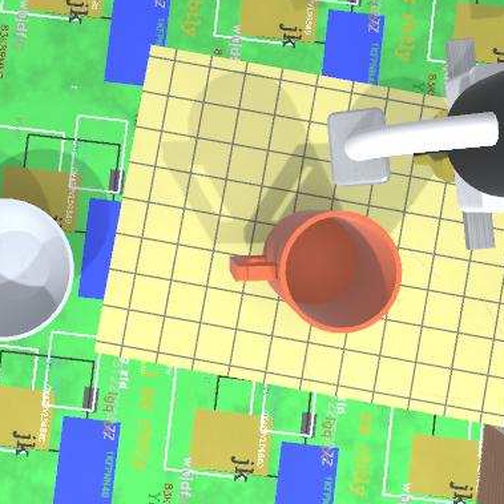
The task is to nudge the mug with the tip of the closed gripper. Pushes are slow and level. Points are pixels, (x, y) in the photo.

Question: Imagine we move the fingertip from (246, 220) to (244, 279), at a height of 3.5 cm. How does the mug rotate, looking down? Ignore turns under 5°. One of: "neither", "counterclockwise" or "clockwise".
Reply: counterclockwise
